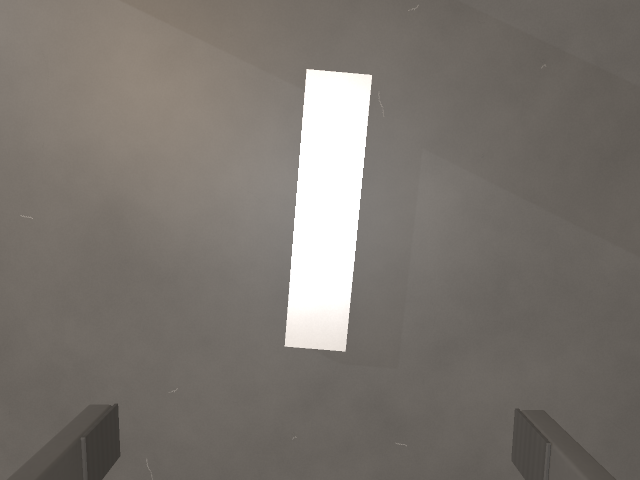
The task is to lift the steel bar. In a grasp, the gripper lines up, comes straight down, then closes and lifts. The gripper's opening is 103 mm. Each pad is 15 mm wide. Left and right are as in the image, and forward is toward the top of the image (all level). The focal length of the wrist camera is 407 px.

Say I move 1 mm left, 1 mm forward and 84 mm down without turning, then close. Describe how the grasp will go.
The fingers miss it, and close on air.

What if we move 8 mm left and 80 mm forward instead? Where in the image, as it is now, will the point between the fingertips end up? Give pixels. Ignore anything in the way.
(284, 119)

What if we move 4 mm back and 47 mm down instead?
(317, 368)

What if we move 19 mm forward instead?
(316, 362)

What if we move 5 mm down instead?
(316, 422)

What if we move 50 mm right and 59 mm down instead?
(439, 347)

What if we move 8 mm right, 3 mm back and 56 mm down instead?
(337, 359)
